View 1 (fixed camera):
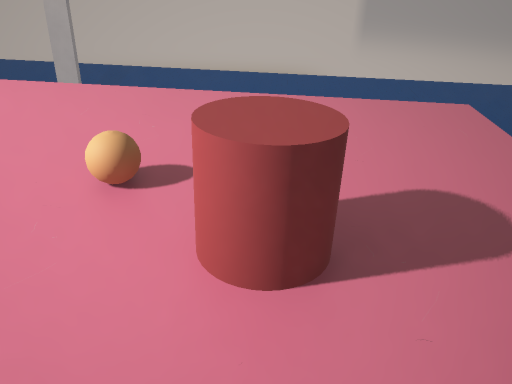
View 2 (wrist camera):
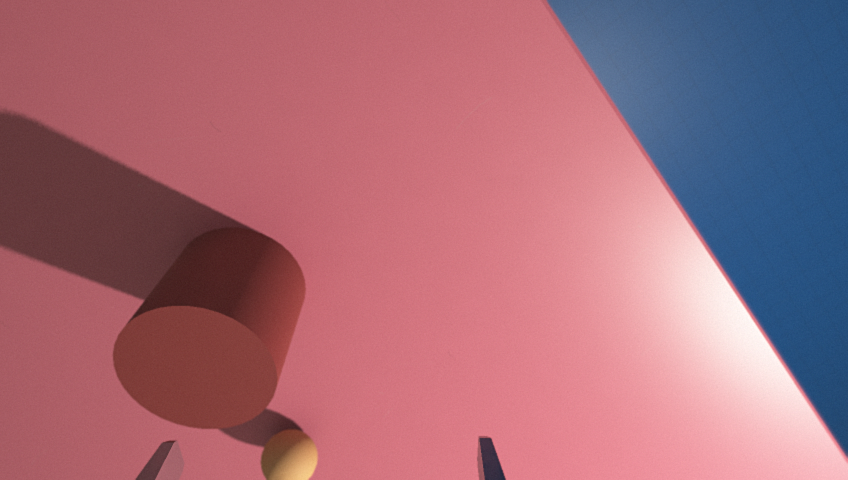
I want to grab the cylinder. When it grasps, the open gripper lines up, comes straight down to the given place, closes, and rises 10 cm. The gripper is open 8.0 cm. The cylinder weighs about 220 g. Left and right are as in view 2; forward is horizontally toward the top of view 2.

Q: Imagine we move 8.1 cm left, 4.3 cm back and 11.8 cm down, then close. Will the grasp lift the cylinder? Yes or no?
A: No

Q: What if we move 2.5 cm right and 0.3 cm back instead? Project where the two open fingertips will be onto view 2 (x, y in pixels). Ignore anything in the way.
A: [275, 458] and [568, 454]

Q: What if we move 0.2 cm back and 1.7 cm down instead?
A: [203, 410] and [471, 407]

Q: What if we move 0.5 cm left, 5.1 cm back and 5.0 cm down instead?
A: [244, 439] and [447, 436]

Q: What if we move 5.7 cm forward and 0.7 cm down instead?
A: [140, 254] and [486, 250]

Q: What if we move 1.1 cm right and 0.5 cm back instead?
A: [226, 464] and [517, 460]

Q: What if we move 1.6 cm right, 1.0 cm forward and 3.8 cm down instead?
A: [267, 332] and [515, 329]

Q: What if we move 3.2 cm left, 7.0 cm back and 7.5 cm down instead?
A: [205, 425] and [382, 423]

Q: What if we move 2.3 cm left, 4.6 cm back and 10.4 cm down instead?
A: [235, 341] and [402, 338]
